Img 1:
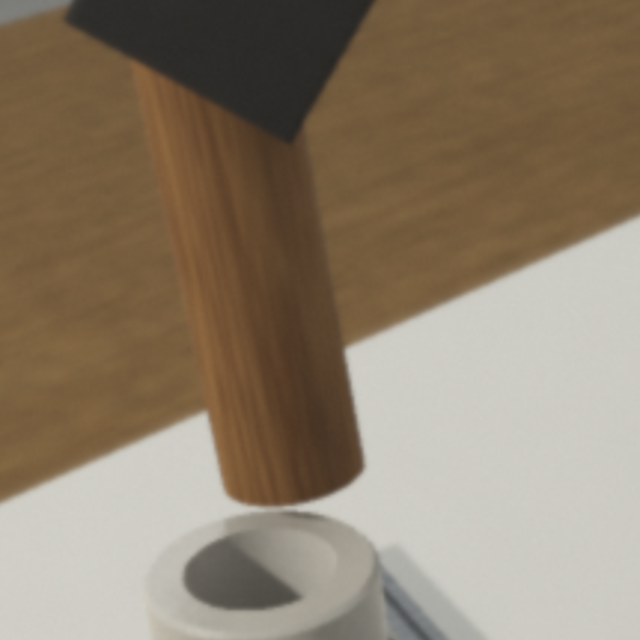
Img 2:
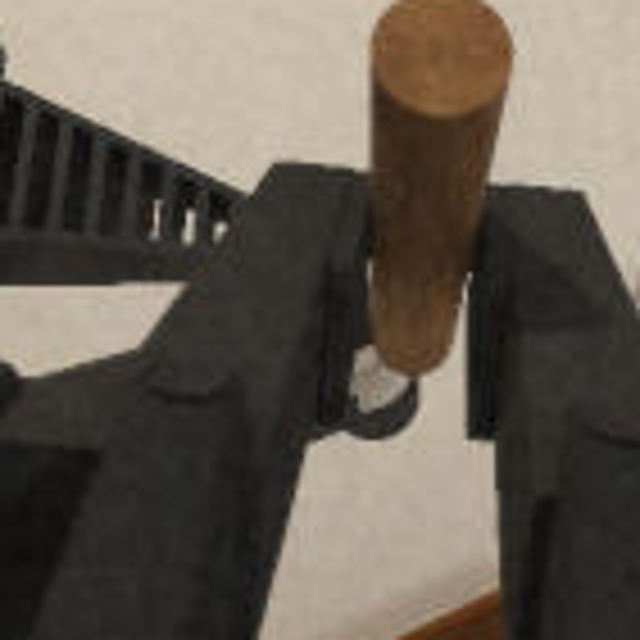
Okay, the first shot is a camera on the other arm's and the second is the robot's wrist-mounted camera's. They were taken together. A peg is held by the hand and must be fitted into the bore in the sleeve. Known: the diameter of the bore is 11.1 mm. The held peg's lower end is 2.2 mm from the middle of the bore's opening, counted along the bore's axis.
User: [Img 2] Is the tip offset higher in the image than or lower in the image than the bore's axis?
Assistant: lower
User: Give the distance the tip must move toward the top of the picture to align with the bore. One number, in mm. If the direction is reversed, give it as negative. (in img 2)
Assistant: +3.7
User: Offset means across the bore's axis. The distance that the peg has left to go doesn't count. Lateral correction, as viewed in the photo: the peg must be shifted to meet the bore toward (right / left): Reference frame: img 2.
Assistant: Left
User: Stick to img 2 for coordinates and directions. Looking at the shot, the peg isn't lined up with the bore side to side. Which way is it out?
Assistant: Right
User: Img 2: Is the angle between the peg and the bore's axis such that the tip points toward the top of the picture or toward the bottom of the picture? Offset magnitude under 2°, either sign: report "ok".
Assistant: down
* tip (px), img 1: (293, 473)
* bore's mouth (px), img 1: (259, 567)
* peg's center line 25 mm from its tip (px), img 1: (230, 156)
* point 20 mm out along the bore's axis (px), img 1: (220, 310)
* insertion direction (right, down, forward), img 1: [0.16, 0.90, 0.41]
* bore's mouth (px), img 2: (346, 313)
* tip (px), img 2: (413, 336)
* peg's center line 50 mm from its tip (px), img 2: (427, 195)
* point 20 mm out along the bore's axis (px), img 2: (333, 274)
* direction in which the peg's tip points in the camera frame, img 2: [-0.06, 0.42, 0.91]
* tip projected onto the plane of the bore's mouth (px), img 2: (413, 340)
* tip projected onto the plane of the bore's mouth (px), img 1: (297, 498)
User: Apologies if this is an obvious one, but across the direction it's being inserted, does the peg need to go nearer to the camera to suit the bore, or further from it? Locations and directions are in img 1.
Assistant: nearer
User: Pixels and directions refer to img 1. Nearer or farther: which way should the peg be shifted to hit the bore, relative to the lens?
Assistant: Nearer
